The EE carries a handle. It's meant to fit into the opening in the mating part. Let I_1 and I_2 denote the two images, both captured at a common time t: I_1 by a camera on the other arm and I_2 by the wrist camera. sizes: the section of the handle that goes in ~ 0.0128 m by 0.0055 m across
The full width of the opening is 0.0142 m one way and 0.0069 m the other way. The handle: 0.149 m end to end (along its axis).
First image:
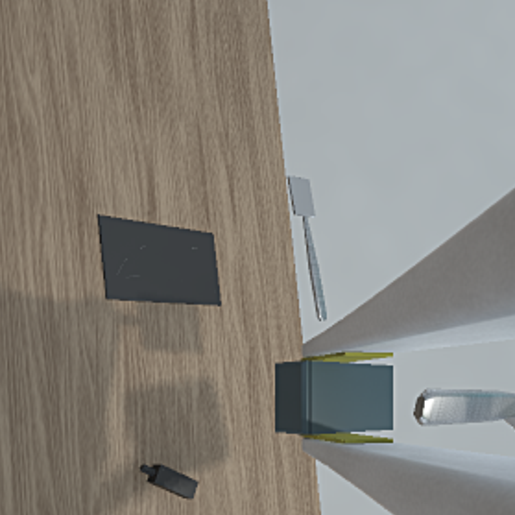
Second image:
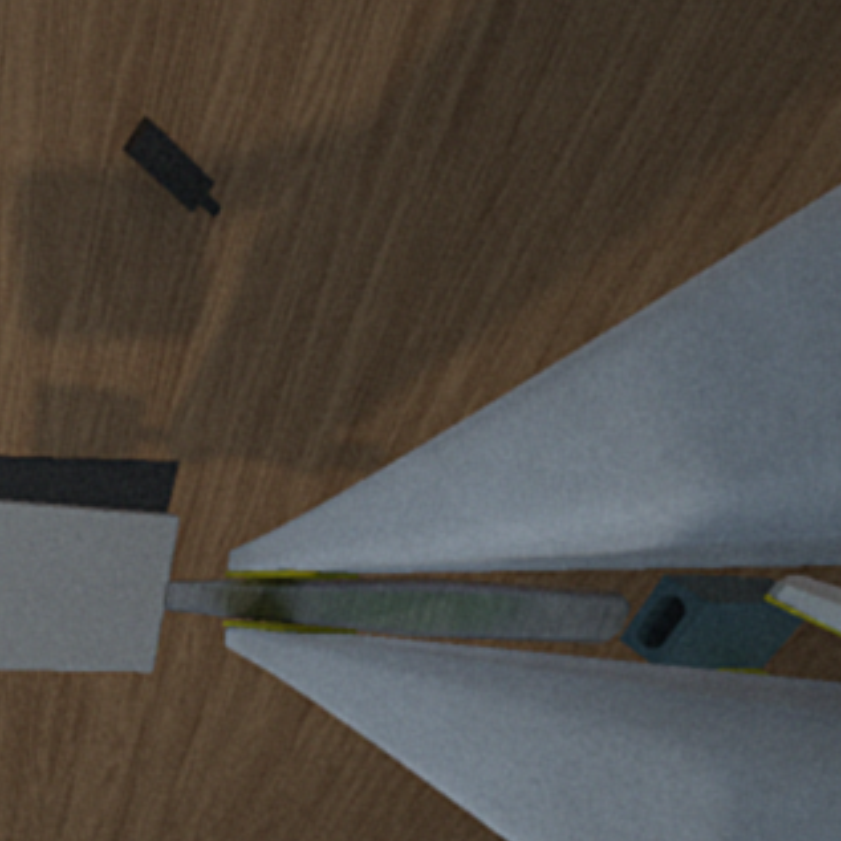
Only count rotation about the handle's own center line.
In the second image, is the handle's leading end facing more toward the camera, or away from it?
Away
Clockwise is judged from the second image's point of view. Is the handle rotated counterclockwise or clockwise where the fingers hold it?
Clockwise
